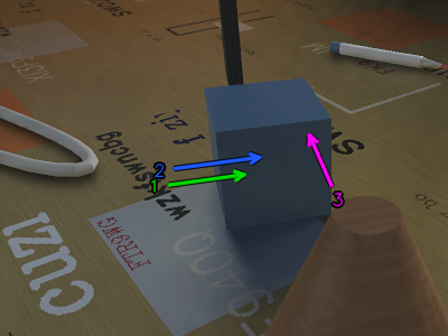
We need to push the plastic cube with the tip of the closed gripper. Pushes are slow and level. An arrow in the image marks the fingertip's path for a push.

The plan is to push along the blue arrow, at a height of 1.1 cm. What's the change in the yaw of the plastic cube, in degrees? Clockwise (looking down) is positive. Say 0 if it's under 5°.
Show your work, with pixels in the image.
The push goes from [174, 168] to [259, 157].
In the image, it goes mostly right.
The center of mass is at [267, 150]. Projected to the push's height, it's at [268, 174].
The push's line passes above the center of mass.
Pushing right, above the center of mass, turns it clockwise.
Answer: 24
